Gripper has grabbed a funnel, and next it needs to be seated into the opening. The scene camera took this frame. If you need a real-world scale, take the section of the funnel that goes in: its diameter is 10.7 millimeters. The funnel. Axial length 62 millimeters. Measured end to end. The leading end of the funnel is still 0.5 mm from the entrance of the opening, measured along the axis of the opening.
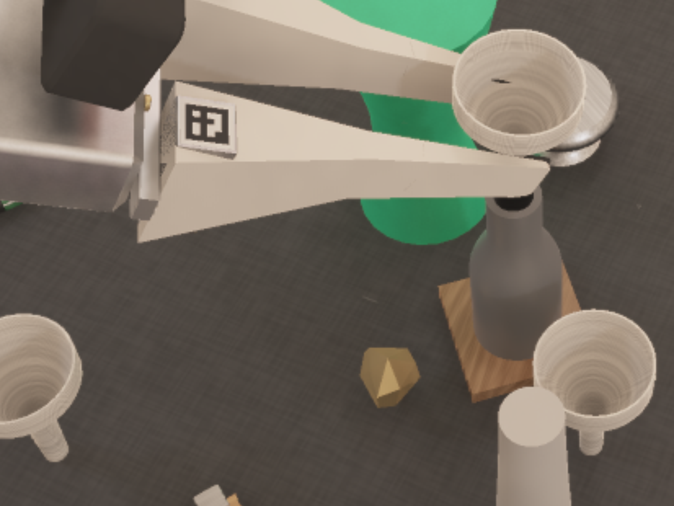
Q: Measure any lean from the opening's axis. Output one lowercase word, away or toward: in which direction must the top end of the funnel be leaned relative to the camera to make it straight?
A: away
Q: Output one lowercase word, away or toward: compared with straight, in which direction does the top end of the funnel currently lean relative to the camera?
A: toward
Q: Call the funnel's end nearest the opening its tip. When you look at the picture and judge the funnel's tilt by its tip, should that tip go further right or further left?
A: The tip should go further right.
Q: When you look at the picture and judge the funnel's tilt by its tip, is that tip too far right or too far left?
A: The tip is too far left.
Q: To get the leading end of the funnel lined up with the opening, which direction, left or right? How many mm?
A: 1.0 mm right
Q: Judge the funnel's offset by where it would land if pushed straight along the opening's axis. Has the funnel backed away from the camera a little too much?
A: Yes
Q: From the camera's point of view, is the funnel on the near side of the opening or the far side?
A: The far side.
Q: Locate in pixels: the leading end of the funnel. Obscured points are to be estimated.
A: (510, 187)
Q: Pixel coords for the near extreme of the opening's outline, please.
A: (514, 211)
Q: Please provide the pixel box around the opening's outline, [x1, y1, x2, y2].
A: [493, 179, 533, 211]
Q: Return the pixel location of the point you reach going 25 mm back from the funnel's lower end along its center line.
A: (514, 146)
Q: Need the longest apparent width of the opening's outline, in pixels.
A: 40
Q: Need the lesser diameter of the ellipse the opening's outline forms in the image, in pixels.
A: 32
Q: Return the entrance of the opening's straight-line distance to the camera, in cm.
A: 53.4 cm
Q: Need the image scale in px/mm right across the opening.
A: 2.9
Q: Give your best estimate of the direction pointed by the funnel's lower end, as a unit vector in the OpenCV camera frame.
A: [-0.10, 0.57, 0.81]
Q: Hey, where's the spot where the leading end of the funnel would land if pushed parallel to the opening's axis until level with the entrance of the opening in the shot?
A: (510, 187)
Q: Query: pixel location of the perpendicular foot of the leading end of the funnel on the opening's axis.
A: (513, 194)
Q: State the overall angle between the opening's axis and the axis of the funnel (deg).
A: 5
